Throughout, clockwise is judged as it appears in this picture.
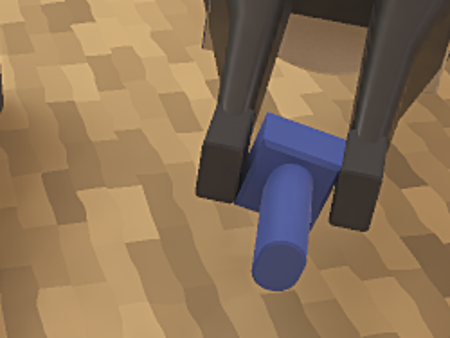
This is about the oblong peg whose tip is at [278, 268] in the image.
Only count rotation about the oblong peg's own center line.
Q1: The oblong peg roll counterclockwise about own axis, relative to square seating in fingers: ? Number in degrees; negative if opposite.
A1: -11.9
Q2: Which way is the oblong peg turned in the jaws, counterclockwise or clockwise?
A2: Clockwise
